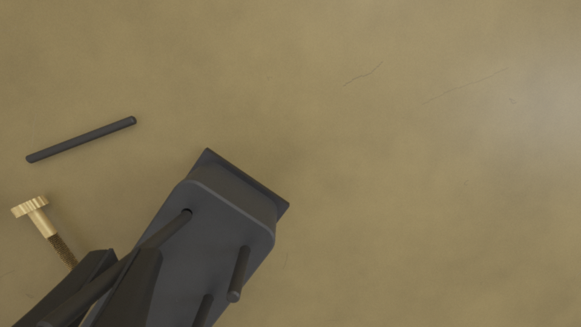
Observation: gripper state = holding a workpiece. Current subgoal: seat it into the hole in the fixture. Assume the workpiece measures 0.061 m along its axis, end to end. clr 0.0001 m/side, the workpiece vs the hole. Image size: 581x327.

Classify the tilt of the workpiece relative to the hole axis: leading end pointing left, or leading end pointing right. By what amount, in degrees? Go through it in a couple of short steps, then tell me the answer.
Leading end at (187, 215)
50 mm back along its center line: (86, 297)
If it were straight, that would be at (118, 298)
The difference has a component of 34.0 px left
At about 4.24 px/mm, that's 34.0 / 4.24 = 8.0 mm
Its rear end leans asin(8.0 / 50) = 9° that way, so its leading end points right
=> right, 9°
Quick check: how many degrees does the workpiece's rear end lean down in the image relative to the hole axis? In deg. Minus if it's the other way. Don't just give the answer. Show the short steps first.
Leading end at (187, 215)
50 mm back along its center line: (86, 297)
If it were straight, that would be at (118, 298)
The difference has a component of 0.0 px down in the image
At about 3.66 px/mm, that's 0.0 / 3.66 = 0.0 mm
Its rear end leans asin(0.0 / 50) = 0° that way
=> 0
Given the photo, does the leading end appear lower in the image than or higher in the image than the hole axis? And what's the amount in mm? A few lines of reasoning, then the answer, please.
Leading end at (187, 215), hole at (186, 213)
Gap along the axis ≈ 1.9 mm
Pushed straight in, it lands at (189, 213)
Its miss has a component of 0.1 px up in the image
Scale that way ≈ 2.24 px/mm
Offset = 0.1 / 2.24 = 0.0 mm
=> 0.0 mm
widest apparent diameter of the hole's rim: 12 px
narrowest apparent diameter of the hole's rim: 11 px
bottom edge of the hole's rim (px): (187, 219)
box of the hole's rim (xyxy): [180, 208, 192, 218]
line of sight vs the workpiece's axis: 36°
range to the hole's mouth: 12.9 cm
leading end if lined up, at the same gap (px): (185, 215)
